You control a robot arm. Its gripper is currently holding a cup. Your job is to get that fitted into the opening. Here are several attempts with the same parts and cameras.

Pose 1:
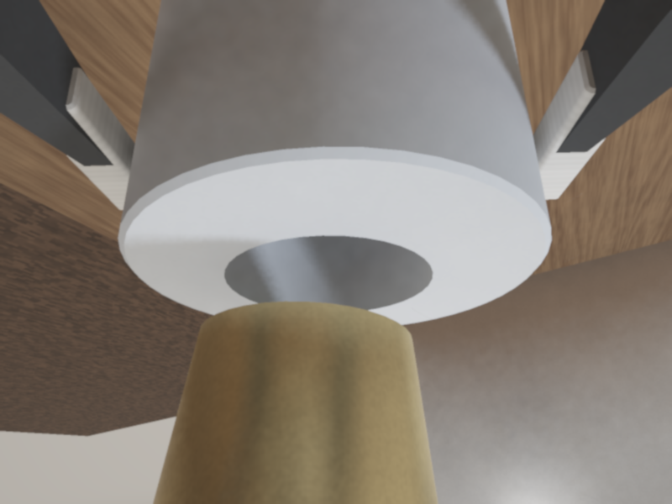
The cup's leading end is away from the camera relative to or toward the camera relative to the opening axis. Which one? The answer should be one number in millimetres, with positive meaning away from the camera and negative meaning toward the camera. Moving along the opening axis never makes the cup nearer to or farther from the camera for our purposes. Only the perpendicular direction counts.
-2.3
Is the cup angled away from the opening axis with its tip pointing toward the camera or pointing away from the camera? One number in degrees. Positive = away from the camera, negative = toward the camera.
3
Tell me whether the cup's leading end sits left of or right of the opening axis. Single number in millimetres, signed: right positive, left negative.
-4.0
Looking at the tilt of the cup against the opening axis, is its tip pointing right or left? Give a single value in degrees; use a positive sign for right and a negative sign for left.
2

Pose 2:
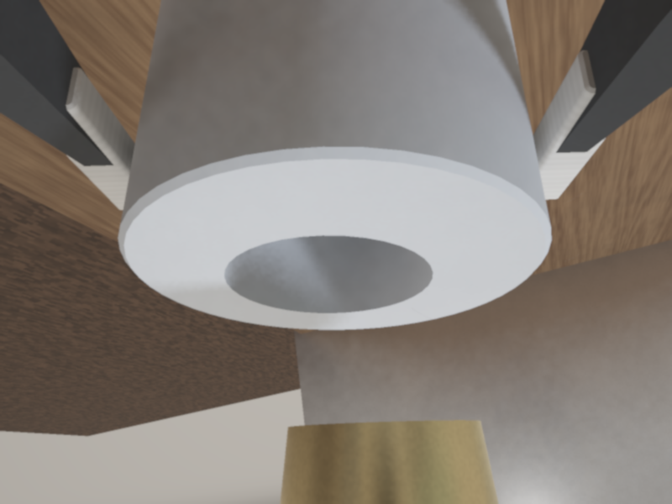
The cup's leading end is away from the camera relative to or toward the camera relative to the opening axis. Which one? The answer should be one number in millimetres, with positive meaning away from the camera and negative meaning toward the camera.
14.4
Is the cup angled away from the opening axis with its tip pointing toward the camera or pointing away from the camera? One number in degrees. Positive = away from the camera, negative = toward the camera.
-5
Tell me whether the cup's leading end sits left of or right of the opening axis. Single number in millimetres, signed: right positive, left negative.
9.7
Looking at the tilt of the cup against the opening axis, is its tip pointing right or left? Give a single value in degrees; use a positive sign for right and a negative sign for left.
-1

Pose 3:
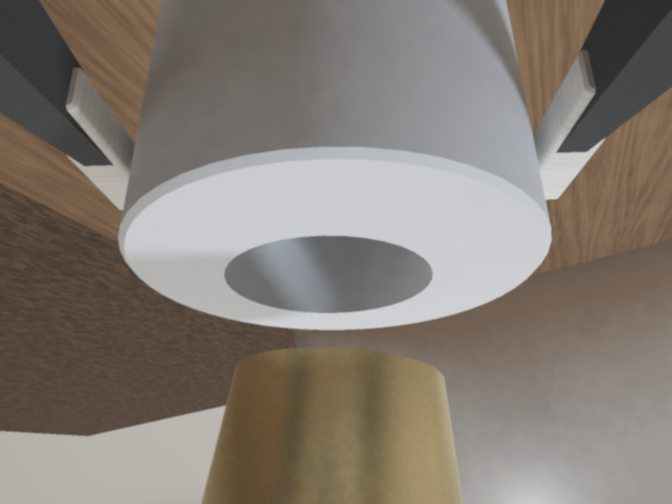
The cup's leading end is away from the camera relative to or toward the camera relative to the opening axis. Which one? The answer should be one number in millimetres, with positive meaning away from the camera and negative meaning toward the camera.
1.9
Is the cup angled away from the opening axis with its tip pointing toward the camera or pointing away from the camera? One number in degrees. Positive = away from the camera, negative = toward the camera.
3
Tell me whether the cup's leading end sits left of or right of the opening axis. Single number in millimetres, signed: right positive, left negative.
1.8
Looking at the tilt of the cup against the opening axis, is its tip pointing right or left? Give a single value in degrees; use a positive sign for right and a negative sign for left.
3

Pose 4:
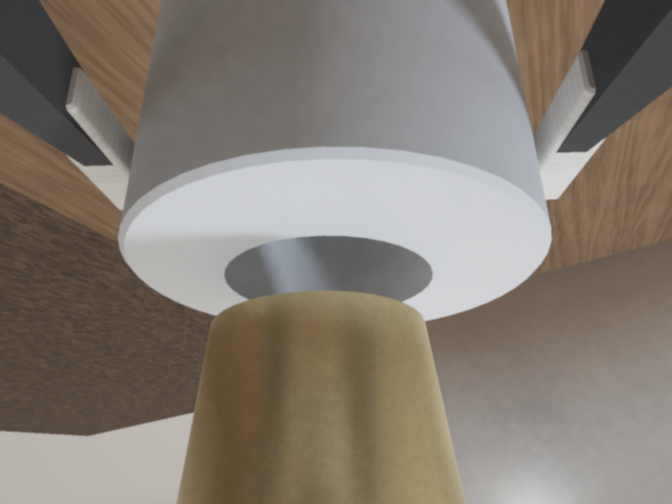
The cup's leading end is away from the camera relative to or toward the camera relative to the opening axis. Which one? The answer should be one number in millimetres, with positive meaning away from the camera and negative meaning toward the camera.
-3.7
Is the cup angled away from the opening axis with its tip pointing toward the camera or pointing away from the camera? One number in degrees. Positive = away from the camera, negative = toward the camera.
2
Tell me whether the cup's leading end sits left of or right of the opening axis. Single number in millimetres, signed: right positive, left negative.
-1.9
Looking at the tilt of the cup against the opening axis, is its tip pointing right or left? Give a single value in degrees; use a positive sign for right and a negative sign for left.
-1

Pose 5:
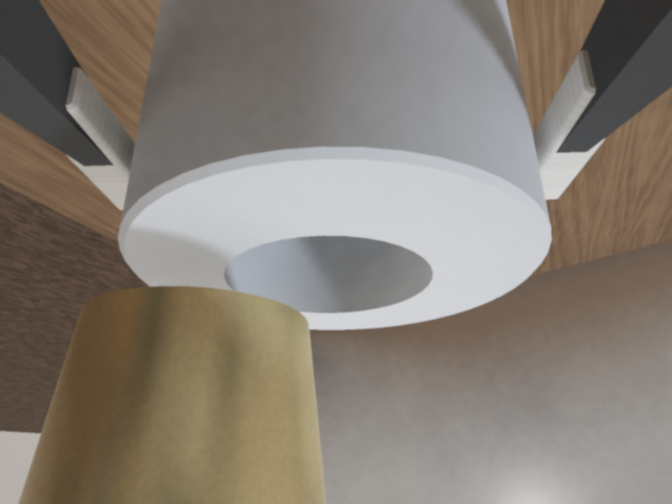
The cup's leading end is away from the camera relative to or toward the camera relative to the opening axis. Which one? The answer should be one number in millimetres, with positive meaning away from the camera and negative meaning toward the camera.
-4.0
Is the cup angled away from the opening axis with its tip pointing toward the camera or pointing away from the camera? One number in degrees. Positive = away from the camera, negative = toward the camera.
0
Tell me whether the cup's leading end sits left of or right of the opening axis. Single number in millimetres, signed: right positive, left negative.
-22.5
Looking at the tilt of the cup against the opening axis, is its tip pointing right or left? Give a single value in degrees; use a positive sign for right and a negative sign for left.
0

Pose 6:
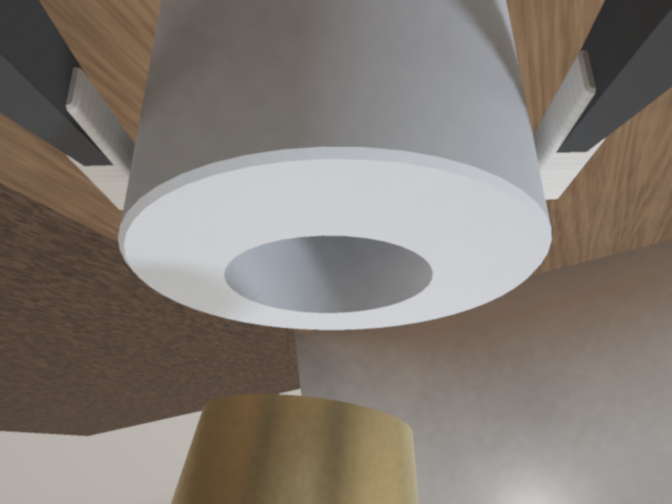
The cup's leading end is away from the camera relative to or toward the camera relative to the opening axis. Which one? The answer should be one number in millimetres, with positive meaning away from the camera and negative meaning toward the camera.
4.5
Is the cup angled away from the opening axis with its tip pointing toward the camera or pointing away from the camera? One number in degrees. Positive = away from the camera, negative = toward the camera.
6
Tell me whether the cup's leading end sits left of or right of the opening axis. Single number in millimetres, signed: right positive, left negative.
-3.7
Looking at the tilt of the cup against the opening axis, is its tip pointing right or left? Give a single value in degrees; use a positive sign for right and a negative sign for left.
6

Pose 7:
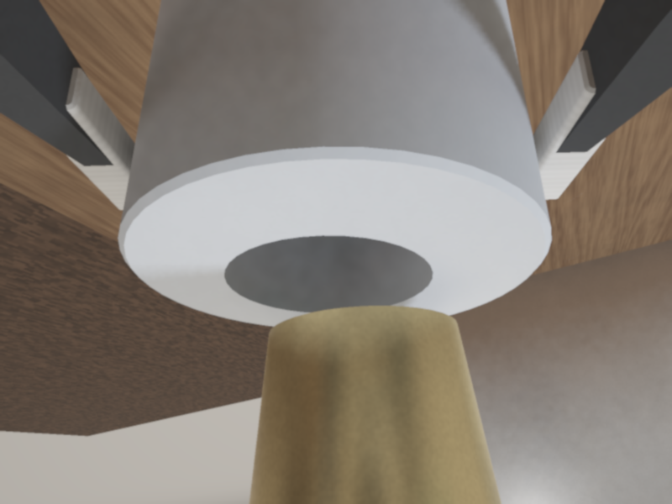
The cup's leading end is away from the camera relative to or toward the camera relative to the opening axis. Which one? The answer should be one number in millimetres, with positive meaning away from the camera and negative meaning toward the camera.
8.7
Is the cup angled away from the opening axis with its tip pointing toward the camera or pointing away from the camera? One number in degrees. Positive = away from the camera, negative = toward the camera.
-2
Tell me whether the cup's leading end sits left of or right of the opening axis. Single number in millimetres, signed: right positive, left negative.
6.4
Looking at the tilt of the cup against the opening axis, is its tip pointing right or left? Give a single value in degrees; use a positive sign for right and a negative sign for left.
-2

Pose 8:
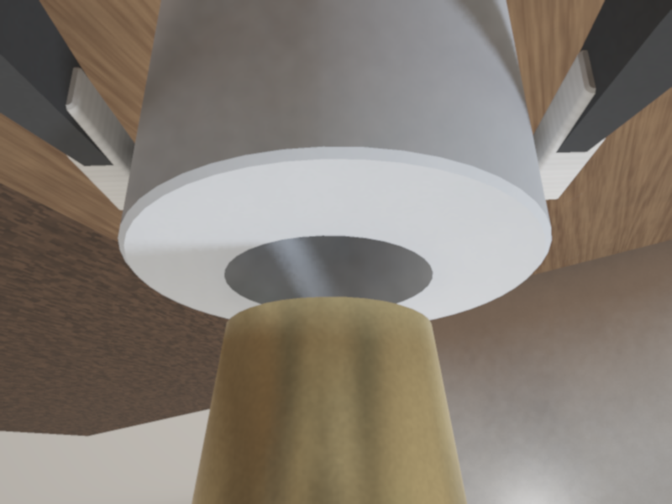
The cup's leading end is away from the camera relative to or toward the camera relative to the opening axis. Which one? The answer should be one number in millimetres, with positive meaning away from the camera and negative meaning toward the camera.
0.0
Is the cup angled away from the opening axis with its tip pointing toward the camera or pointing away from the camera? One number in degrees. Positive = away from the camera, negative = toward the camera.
0
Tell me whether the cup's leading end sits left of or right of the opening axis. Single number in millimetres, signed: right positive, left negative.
0.0
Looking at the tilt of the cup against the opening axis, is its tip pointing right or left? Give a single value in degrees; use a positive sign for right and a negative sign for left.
0
